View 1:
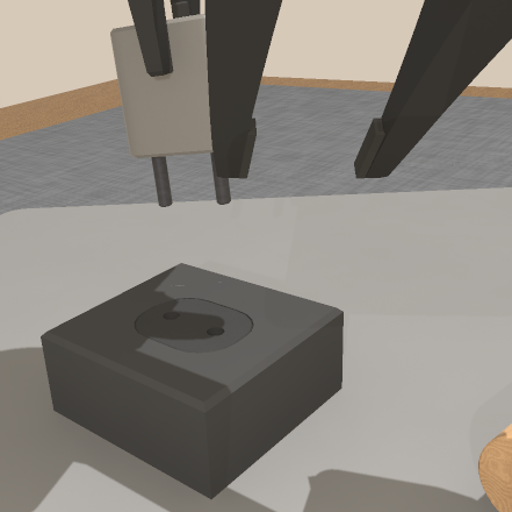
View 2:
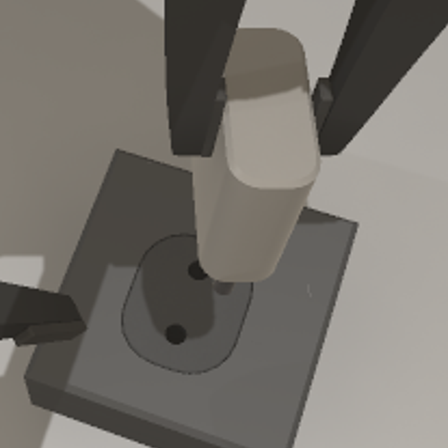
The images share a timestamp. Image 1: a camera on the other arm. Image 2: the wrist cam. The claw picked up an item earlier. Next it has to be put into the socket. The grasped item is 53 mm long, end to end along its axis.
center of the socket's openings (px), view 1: (192, 323)
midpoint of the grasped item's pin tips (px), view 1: (194, 204)
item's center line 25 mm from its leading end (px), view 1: (183, 121)
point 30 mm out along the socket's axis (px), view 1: (186, 236)
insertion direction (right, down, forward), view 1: [0.09, 0.91, 0.41]
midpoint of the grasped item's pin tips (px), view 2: (219, 249)
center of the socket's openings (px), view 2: (187, 302)
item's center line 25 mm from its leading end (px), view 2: (239, 188)
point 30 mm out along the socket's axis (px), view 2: (198, 257)
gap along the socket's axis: 39.2 mm
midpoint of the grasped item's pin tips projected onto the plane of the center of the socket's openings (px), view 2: (201, 309)
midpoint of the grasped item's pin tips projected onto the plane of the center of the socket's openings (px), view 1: (202, 318)

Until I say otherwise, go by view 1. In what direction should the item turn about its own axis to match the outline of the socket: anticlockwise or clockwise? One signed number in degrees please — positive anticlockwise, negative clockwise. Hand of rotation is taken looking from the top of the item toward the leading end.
-21

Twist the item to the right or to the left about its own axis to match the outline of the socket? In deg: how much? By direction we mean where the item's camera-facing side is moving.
21° left

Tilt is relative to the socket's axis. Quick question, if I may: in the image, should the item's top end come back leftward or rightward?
It should come back 4° rightward.

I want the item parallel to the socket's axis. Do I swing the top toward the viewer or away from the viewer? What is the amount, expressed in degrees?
4° toward

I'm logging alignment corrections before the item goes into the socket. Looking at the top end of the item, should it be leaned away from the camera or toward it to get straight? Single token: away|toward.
toward

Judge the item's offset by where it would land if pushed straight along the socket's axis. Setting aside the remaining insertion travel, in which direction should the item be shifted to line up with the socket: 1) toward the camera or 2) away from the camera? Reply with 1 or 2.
1

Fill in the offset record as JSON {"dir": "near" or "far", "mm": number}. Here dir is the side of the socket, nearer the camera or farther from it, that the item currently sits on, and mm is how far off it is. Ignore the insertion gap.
{"dir": "far", "mm": 2.6}

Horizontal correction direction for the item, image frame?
left

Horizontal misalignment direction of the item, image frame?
right

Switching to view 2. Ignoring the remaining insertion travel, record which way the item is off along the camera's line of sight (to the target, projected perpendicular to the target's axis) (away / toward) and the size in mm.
Toward, 0.9 mm

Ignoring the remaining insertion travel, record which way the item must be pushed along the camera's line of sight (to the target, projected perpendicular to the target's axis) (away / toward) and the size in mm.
Away, 0.9 mm
